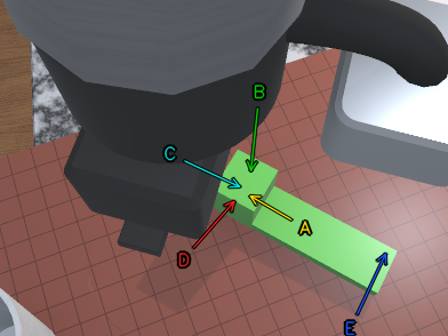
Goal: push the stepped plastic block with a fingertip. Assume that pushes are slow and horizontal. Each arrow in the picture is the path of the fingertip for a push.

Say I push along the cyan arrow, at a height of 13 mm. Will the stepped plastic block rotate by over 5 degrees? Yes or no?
No
